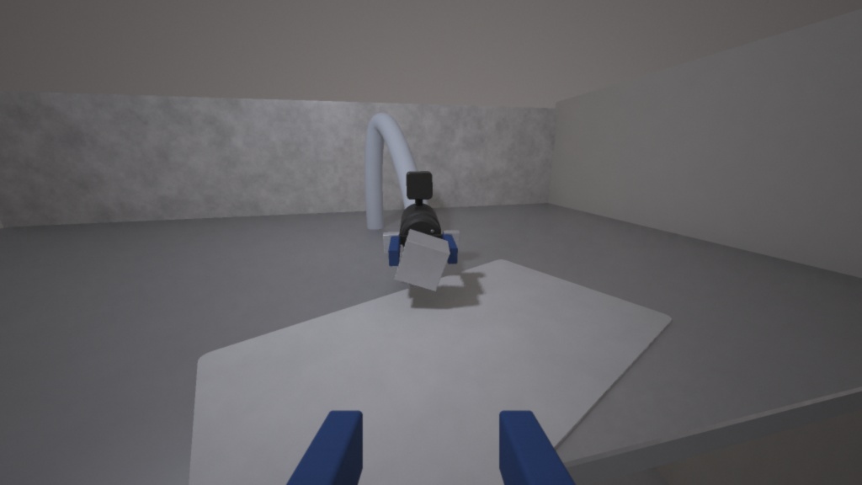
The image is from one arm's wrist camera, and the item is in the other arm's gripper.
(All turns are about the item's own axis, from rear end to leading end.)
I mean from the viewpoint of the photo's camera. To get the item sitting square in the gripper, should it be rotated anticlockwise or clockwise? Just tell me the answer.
Anticlockwise

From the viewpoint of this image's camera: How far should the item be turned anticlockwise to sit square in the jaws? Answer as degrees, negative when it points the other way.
19

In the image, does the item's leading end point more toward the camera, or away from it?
Toward
